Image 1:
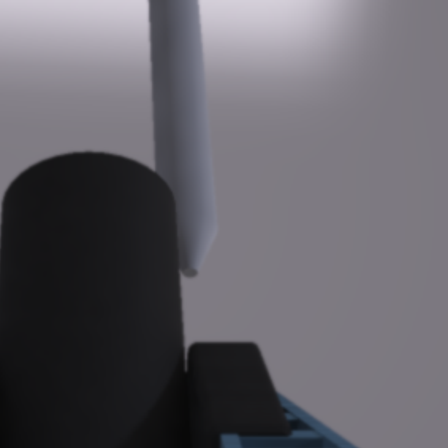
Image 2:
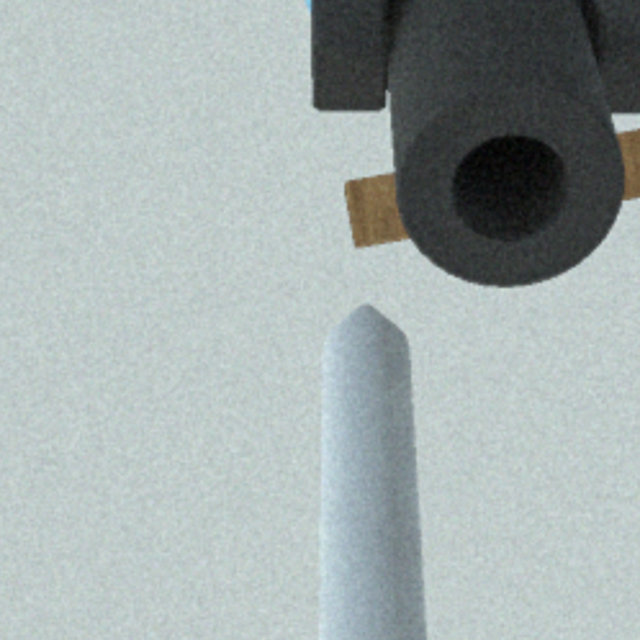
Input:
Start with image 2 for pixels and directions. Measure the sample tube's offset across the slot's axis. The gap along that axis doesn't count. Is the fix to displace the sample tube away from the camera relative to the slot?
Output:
No

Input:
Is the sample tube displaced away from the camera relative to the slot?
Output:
Yes

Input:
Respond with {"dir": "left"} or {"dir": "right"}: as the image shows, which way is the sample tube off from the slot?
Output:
{"dir": "left"}

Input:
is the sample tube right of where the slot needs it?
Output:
no
